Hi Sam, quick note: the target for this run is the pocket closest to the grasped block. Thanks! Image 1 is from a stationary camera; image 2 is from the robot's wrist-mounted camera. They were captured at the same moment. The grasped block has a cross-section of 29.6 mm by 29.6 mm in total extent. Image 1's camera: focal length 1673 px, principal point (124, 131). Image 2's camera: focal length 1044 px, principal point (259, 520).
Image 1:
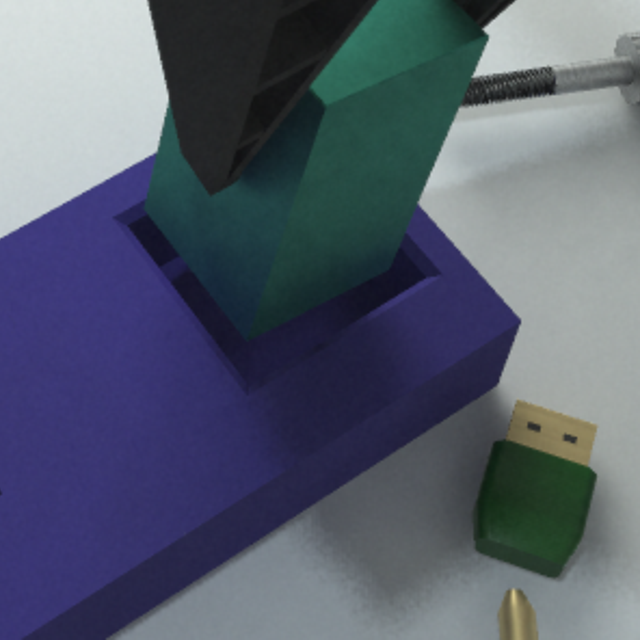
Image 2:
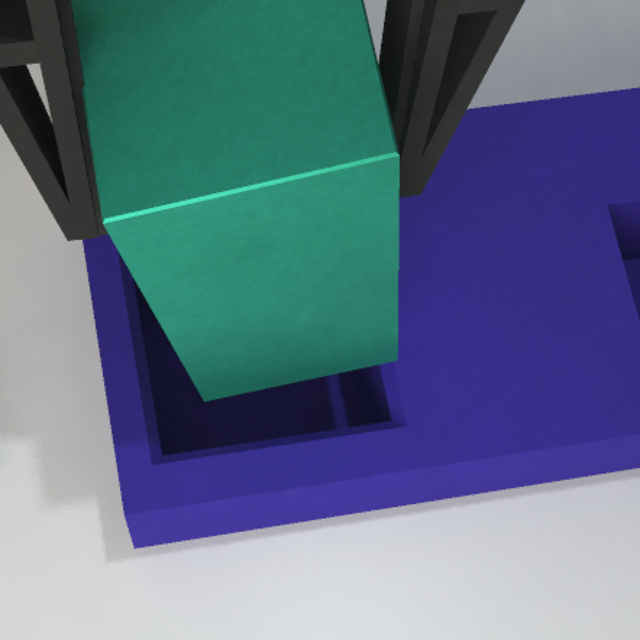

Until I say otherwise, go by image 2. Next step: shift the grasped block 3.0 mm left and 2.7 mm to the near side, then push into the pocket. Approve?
No. Tilt the grasped block's top 10° right and 3° to the far side, pivoting on its tip. Then make that move, and push it straight in.
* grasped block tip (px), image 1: (265, 240)
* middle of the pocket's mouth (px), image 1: (275, 246)
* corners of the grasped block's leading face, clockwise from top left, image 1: (143, 209), (283, 147), (388, 270), (246, 342)
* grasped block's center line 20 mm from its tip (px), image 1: (290, 164)
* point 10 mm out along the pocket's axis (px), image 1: (278, 215)
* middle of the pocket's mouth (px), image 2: (258, 326)
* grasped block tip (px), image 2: (282, 292)
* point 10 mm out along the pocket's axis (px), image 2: (261, 298)
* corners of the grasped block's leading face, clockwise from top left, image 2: (174, 227), (358, 185), (397, 361), (204, 402)
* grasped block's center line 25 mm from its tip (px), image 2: (262, 212)
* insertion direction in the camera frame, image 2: [-0.05, 0.24, 0.97]
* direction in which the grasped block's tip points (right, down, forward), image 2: [0.13, 0.20, 0.97]
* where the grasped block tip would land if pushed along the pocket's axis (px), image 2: (279, 313)
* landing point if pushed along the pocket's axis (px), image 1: (263, 263)
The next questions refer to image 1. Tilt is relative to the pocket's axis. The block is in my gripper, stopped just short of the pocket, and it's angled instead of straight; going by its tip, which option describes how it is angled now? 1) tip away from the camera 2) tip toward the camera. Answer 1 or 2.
2
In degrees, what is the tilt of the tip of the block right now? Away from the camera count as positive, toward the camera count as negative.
-7°
